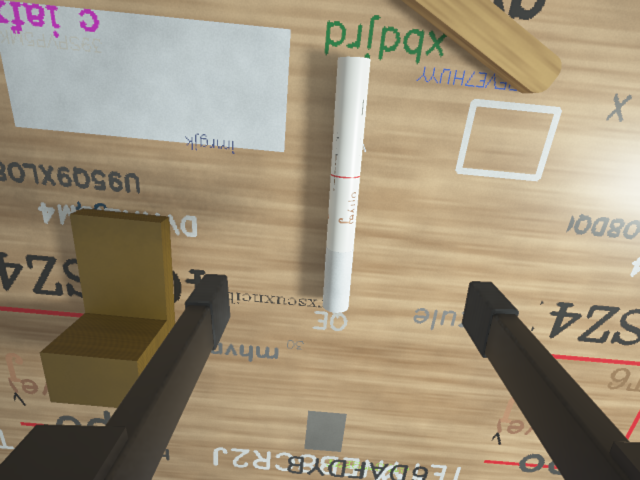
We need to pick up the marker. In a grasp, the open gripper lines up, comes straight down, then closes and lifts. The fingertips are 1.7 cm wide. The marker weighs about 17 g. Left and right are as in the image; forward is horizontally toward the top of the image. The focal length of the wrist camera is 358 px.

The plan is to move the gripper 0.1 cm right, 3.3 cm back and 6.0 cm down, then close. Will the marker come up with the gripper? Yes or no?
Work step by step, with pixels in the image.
Open fingertips: (262, 294) and (421, 299)
Their height above the table: 2.1 cm
Way in: clear.
Between the pads: nothing. They close 0.5 cm short of it.
Answer: No
